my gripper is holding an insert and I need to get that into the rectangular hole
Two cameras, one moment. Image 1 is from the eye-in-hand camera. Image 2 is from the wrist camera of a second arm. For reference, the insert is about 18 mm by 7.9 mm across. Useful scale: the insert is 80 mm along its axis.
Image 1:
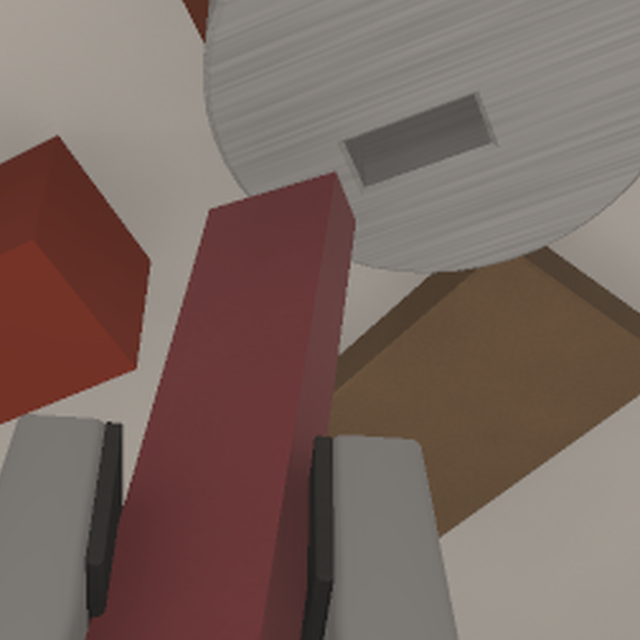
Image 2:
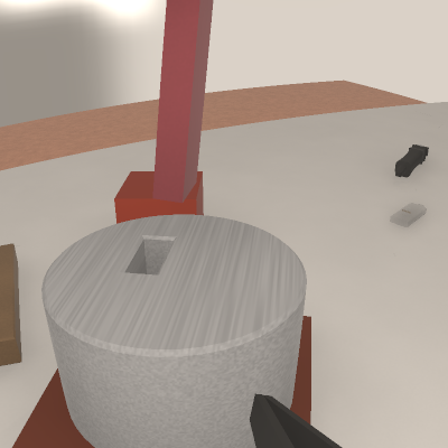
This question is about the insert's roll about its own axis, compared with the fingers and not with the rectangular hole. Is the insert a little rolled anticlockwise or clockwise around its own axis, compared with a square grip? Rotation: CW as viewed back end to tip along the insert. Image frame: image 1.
anticlockwise
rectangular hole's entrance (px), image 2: (149, 253)
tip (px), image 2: (175, 189)
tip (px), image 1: (282, 215)
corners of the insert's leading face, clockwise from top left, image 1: (209, 209), (336, 171), (356, 221), (231, 256)
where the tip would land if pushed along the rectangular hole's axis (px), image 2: (177, 223)
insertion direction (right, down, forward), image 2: [0.04, 0.86, 0.50]
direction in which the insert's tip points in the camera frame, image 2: [-0.08, 0.88, 0.47]
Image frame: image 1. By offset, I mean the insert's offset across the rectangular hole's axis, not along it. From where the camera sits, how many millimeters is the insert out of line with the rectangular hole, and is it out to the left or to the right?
18.4 mm, to the left
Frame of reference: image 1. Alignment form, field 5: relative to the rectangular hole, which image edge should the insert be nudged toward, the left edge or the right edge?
Right edge
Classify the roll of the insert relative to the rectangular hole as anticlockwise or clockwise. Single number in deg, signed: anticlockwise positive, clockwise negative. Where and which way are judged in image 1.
-1
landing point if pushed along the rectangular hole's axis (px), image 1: (283, 172)
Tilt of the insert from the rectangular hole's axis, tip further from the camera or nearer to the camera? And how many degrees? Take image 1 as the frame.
5 degrees further
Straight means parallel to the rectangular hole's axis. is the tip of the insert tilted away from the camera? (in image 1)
yes
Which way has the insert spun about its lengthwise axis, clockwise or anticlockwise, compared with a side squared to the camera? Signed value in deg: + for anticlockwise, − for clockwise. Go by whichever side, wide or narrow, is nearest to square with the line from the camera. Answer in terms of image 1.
31
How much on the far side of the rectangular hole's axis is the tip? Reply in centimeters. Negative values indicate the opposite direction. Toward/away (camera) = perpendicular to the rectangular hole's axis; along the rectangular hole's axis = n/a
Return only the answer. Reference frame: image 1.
0.30
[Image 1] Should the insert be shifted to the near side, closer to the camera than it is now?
Yes
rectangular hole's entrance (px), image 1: (418, 145)
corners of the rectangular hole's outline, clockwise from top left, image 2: (143, 236), (173, 238), (156, 273), (123, 270)
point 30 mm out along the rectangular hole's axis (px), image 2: (141, 137)
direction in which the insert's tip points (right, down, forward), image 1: [0.17, -0.65, 0.74]
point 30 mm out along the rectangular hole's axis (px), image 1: (432, 283)
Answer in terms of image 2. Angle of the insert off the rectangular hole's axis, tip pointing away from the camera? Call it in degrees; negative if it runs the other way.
-2
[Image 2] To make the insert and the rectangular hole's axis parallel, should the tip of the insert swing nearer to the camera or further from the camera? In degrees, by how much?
2 degrees further
